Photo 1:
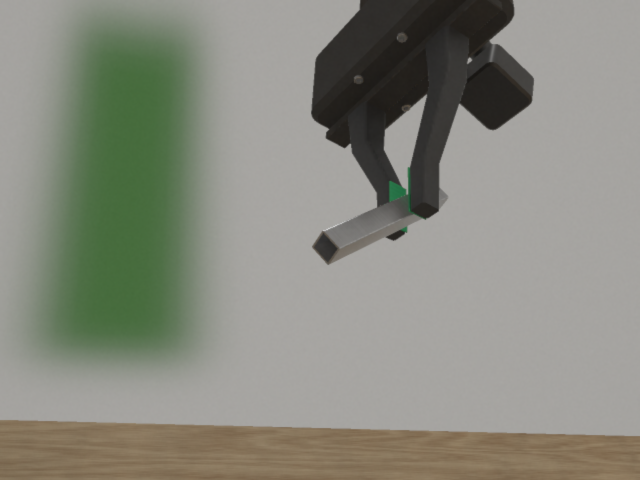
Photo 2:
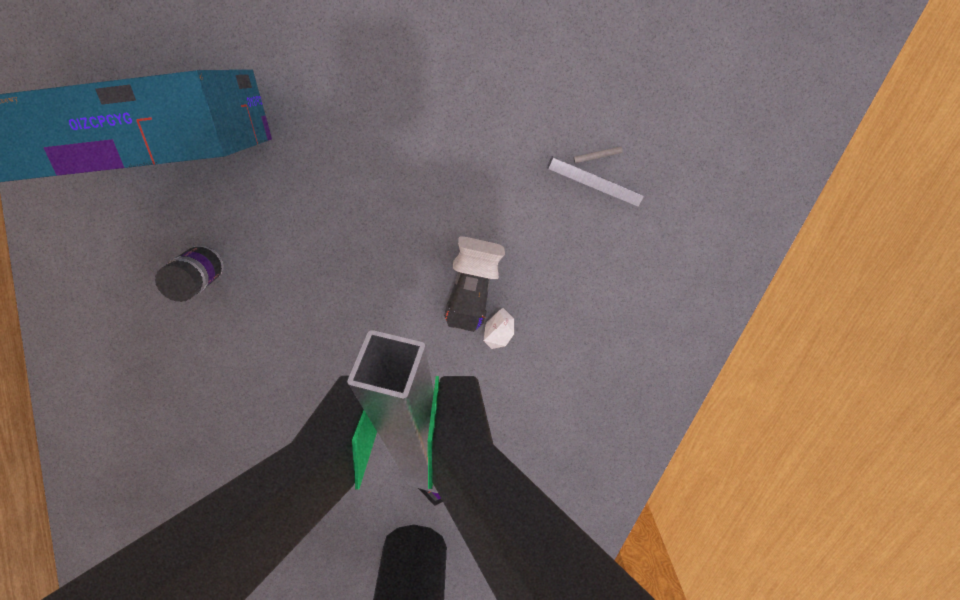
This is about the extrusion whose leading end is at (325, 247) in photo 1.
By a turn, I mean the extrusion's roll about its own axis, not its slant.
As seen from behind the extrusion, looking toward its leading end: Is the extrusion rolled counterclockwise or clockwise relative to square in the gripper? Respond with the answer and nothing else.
Clockwise
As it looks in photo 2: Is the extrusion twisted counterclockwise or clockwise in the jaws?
Clockwise
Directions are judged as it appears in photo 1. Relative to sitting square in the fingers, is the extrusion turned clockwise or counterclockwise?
Counterclockwise
